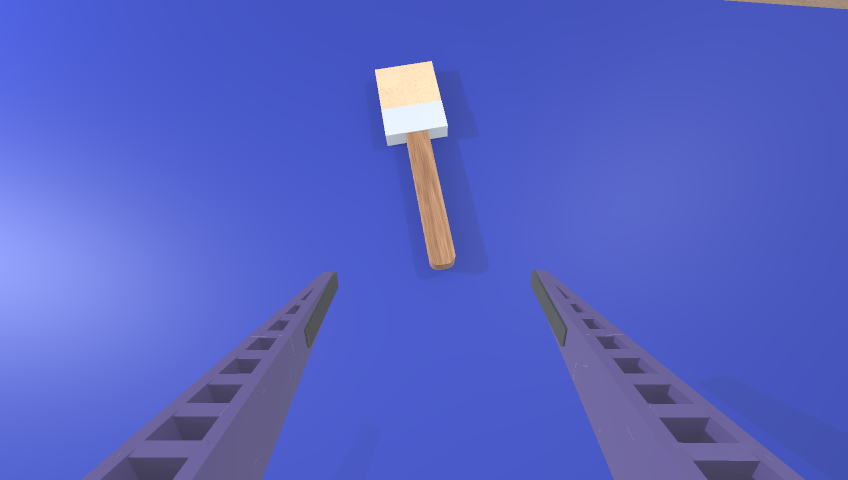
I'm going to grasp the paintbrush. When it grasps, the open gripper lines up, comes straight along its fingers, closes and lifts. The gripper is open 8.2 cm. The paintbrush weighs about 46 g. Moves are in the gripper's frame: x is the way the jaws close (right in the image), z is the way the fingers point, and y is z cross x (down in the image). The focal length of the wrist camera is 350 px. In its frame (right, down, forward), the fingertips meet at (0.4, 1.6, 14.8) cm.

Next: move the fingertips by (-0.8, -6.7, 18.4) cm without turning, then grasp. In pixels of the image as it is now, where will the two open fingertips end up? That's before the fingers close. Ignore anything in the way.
(373, 97) and (472, 95)

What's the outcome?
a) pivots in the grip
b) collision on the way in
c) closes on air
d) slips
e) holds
e

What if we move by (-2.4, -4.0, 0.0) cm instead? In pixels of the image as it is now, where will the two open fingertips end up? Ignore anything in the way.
(262, 187) and (477, 184)

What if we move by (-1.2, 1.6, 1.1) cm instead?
(322, 296) and (496, 295)
